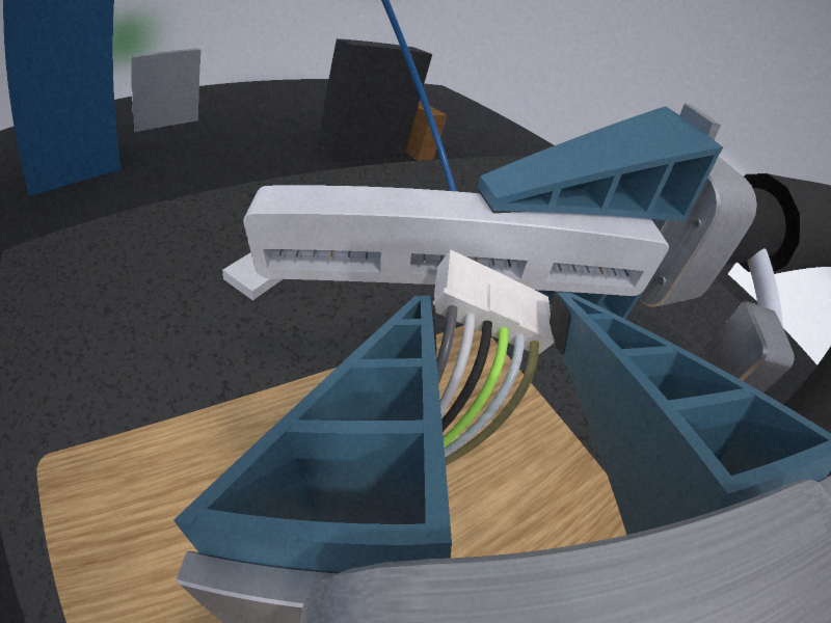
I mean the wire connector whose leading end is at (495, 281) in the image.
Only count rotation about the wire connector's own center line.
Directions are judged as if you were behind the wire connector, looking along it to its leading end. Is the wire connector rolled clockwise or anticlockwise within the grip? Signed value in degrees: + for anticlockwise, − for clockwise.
-27
